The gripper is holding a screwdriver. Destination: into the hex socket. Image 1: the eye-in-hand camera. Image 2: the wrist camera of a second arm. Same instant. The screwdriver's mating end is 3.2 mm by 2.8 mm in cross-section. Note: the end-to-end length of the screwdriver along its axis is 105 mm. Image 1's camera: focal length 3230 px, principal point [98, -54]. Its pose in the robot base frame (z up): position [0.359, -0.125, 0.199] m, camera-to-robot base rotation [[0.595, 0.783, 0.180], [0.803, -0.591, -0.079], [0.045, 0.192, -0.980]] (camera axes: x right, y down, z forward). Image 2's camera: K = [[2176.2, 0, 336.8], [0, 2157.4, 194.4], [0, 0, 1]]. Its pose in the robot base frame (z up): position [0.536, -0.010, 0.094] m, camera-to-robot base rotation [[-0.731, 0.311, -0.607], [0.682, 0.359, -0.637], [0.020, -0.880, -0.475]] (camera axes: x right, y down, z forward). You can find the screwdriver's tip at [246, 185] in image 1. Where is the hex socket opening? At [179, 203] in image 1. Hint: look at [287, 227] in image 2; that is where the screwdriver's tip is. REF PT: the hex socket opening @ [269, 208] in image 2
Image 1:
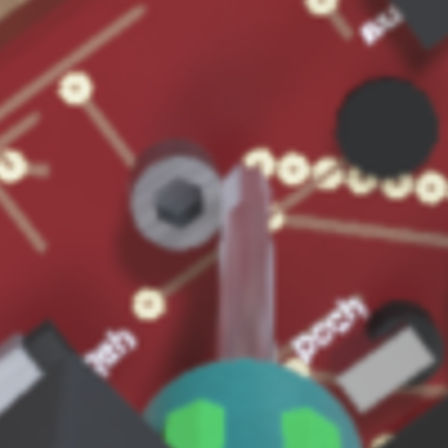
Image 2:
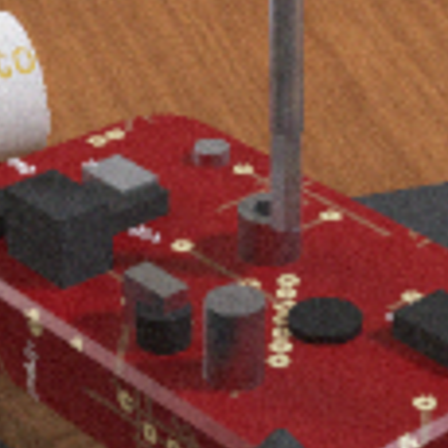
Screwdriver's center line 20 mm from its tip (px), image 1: [246, 274]
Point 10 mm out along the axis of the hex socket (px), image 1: [190, 245]
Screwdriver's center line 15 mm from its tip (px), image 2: [286, 79]
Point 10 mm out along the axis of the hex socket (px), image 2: [270, 115]
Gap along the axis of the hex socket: 0.3 mm
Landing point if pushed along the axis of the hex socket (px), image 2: [287, 229]
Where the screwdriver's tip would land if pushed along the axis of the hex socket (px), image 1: [246, 184]

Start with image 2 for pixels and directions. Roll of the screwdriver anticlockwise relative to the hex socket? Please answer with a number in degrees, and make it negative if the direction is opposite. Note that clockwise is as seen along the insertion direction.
12

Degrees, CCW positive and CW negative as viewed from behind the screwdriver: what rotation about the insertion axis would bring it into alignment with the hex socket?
-12°

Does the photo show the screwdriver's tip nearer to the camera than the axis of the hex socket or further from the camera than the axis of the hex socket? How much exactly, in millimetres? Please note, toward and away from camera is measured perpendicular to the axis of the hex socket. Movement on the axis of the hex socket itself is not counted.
4.3 mm nearer

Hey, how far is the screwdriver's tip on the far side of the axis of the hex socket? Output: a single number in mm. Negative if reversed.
-4.3

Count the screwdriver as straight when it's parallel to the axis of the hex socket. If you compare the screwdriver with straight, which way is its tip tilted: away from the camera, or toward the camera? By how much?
Toward the camera, 5 degrees

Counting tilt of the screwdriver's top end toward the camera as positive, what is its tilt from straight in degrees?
-5°
